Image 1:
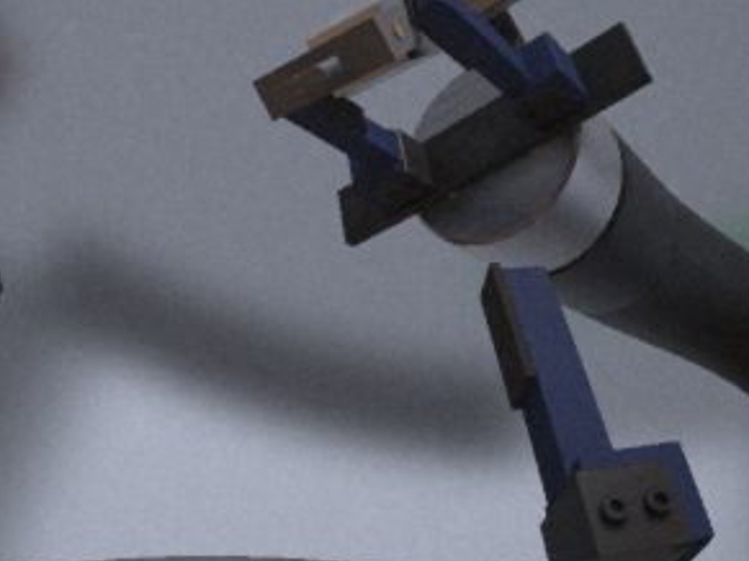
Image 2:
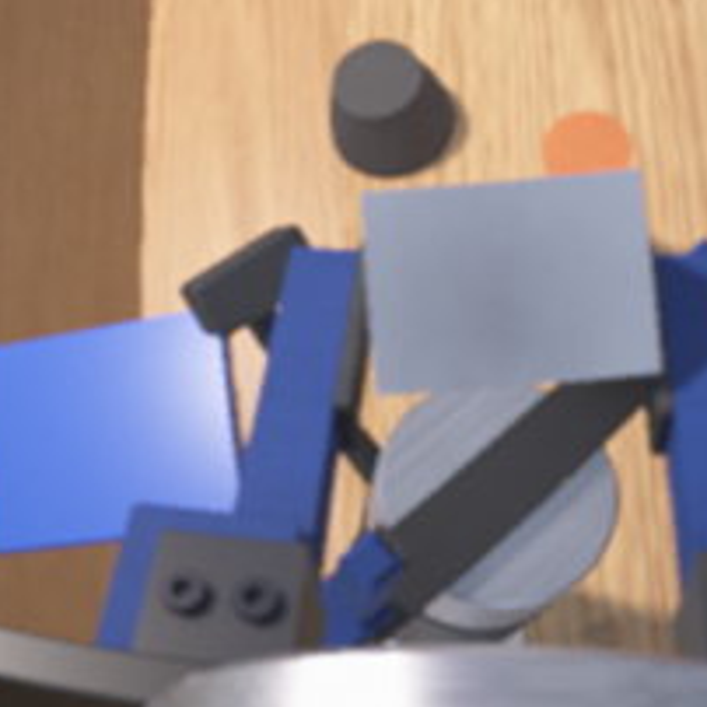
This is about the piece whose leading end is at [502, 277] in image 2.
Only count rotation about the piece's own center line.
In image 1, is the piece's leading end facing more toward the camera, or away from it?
Toward
